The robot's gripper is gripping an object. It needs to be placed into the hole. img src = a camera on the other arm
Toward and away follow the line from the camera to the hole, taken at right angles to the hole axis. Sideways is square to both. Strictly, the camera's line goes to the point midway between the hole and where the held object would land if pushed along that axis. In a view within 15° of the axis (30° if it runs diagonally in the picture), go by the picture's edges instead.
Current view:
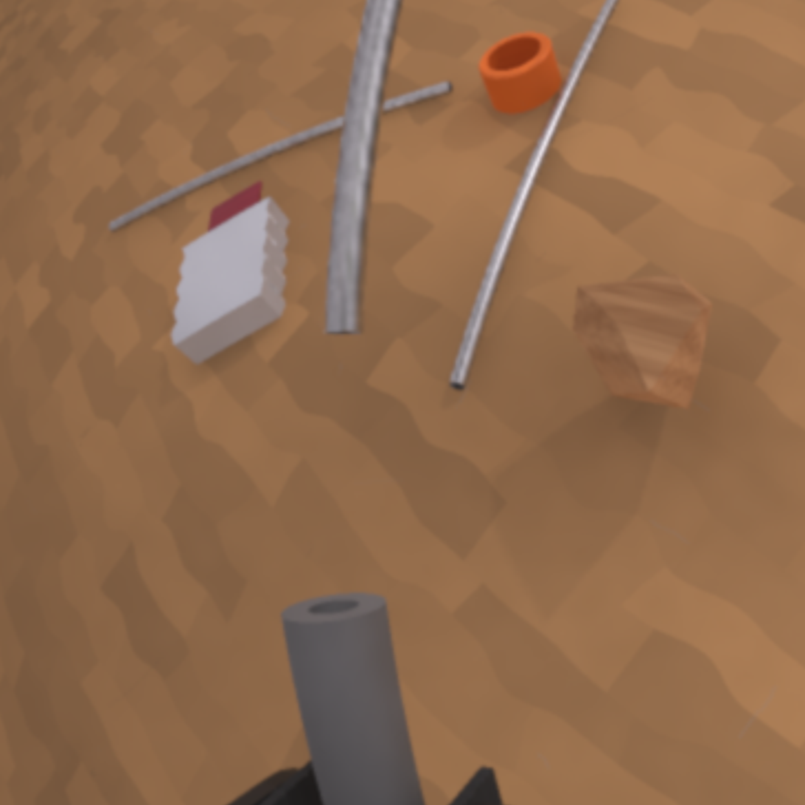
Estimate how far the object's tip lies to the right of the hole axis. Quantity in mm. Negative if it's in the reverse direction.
3.2

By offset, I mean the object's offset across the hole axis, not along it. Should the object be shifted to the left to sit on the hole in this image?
Yes

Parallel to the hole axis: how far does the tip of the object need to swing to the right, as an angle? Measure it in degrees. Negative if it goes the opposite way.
1

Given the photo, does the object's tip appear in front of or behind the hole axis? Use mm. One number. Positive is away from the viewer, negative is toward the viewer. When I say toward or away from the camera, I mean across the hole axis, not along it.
1.4

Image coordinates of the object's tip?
(344, 332)

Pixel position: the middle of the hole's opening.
(333, 606)

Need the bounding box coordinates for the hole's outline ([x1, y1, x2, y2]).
[308, 599, 358, 614]

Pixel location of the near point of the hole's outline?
(333, 613)

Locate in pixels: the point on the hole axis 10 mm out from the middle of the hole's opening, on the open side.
(321, 506)

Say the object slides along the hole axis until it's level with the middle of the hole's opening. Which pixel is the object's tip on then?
(361, 599)
